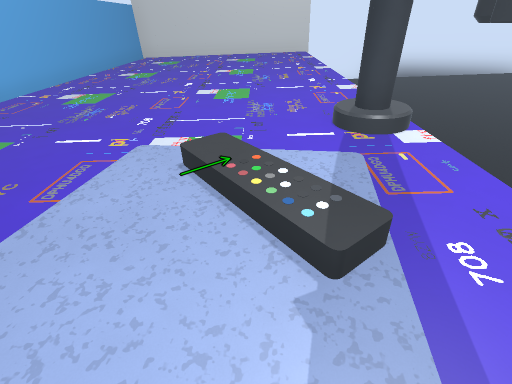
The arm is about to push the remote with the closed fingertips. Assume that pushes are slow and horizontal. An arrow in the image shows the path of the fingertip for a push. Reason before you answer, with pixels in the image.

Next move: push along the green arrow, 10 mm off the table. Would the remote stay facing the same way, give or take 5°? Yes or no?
Center of mass: (260, 181)
Path: (181, 174) to (229, 158)
Looking along the push, its line passes 50 mm left of the center of mass.
Pushing on the left turns it clockwise.
Answer: No
